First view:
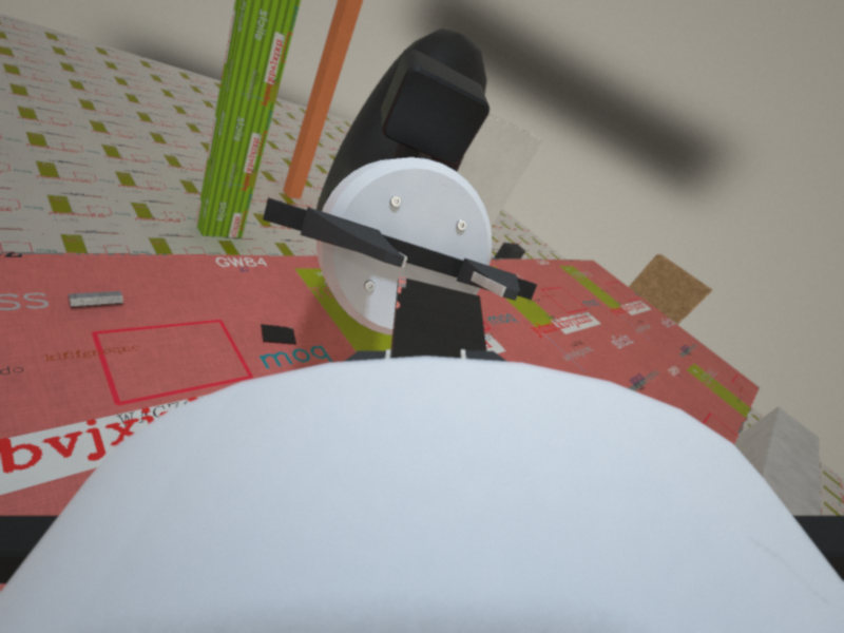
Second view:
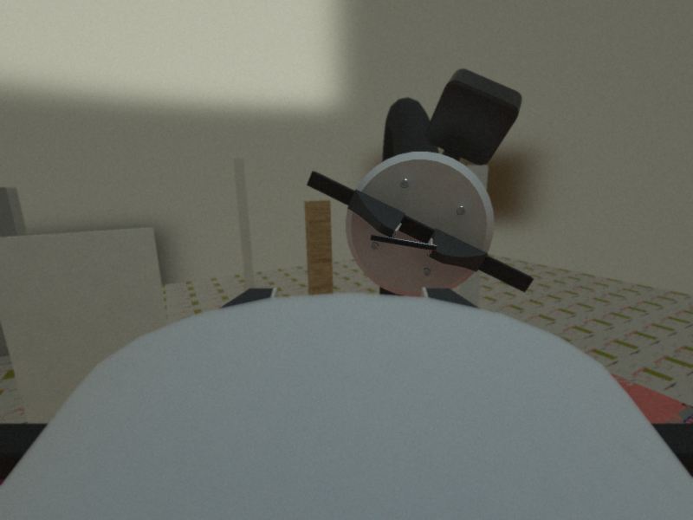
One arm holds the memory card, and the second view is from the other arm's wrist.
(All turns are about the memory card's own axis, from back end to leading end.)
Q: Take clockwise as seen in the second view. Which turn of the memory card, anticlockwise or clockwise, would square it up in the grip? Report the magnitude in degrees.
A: clockwise, 17°

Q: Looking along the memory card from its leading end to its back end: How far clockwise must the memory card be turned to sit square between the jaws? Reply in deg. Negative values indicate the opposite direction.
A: 17

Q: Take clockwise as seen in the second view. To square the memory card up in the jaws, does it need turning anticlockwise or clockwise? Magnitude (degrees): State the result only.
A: clockwise, 17°
